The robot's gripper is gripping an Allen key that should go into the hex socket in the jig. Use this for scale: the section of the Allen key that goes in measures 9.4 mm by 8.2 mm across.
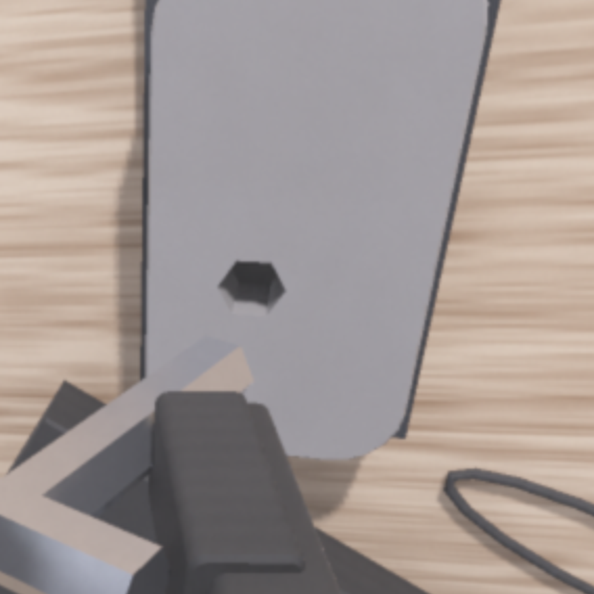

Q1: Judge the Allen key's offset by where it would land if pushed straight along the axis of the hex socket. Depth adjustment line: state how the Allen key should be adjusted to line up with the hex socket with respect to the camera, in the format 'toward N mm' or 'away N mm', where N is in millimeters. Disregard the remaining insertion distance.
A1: away 4 mm
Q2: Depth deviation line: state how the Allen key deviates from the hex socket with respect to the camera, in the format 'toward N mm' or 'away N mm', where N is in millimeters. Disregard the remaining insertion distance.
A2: toward 4 mm
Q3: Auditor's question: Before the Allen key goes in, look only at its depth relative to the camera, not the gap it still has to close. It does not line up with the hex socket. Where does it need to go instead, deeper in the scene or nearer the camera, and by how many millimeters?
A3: Deeper in the scene, 4 mm
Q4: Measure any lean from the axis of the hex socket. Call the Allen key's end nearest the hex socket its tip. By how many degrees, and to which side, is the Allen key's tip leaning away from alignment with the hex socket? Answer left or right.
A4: 22 degrees, right
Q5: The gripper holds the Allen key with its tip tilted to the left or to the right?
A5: The tip is tilted to the right.
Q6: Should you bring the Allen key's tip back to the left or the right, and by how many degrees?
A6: The left, 22°
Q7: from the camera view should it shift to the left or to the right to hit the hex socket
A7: to the right
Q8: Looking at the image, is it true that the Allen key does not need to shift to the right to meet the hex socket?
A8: No
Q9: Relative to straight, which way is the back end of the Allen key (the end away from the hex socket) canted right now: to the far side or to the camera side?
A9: Camera side
